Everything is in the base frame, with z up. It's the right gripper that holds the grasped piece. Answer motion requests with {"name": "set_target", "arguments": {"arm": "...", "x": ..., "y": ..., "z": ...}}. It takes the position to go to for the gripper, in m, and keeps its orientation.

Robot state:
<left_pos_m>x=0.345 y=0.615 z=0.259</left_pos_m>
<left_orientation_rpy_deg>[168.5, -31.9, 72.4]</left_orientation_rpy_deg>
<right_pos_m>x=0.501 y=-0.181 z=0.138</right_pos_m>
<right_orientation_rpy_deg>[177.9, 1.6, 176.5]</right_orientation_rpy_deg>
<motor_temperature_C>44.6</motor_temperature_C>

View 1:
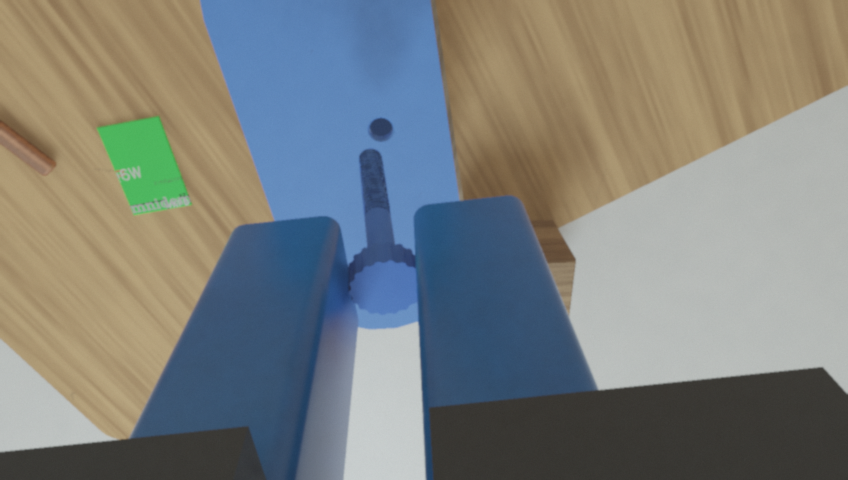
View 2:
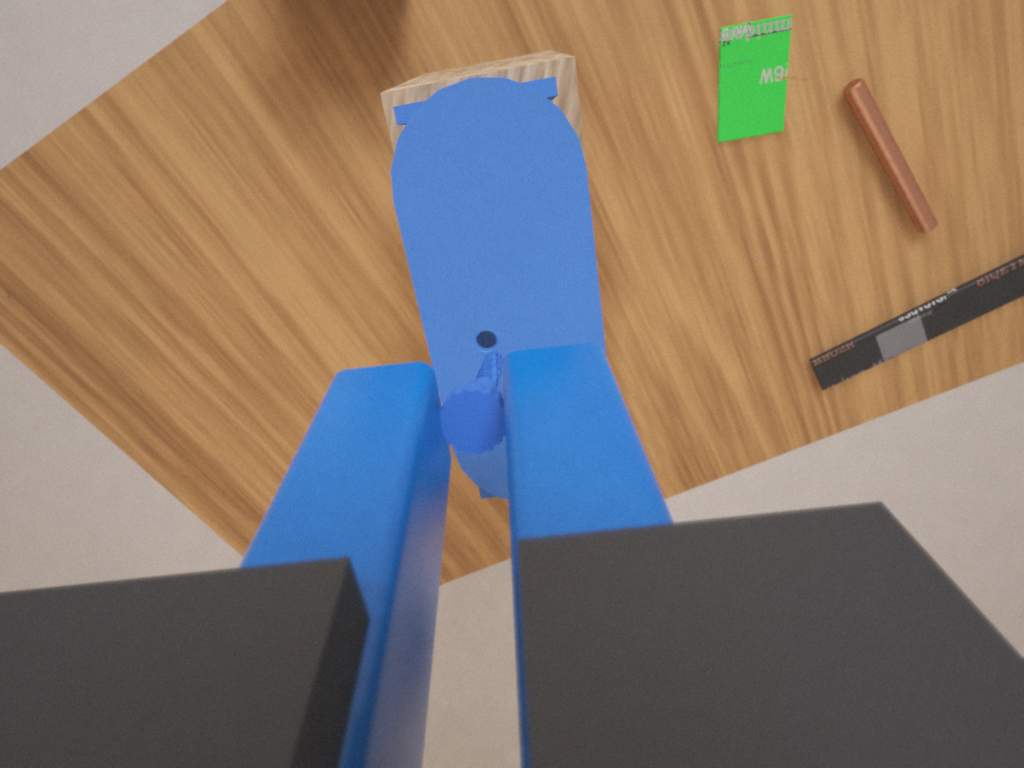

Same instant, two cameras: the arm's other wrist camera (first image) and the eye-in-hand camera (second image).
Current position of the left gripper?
x=0.345 y=0.615 z=0.259
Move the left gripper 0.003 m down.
{"name": "set_target", "arguments": {"arm": "left", "x": 0.345, "y": 0.615, "z": 0.256}}
